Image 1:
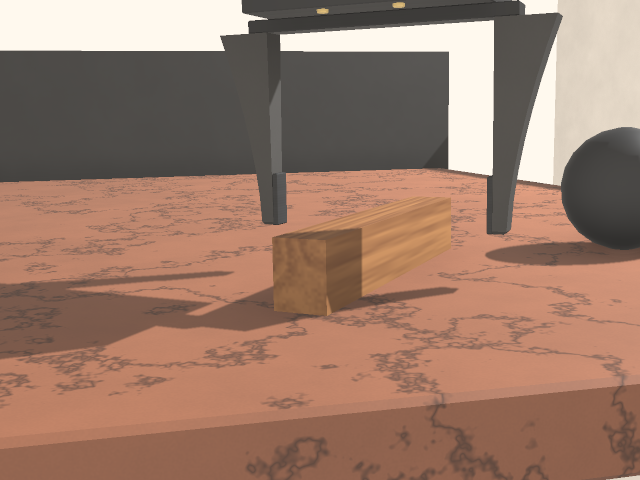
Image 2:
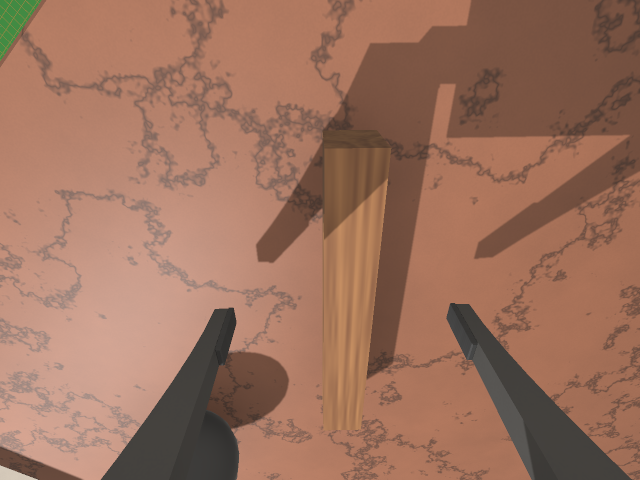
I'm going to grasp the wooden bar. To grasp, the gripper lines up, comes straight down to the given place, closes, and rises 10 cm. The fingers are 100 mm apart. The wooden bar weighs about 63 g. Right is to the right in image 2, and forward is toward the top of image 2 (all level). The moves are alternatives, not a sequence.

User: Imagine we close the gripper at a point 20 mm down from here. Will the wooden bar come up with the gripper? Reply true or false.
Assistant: true

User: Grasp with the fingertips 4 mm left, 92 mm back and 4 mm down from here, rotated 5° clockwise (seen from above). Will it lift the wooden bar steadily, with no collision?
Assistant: No.

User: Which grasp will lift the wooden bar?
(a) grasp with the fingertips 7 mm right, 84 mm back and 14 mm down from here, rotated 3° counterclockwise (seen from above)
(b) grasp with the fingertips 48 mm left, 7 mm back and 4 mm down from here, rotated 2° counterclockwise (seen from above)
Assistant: (a)

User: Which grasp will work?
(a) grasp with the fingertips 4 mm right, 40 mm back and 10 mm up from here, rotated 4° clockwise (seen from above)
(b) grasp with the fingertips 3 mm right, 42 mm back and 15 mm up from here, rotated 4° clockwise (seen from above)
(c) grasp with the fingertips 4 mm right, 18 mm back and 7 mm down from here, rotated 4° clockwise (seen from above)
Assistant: (c)

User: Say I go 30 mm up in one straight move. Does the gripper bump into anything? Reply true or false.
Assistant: false

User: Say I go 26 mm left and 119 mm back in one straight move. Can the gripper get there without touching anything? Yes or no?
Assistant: No
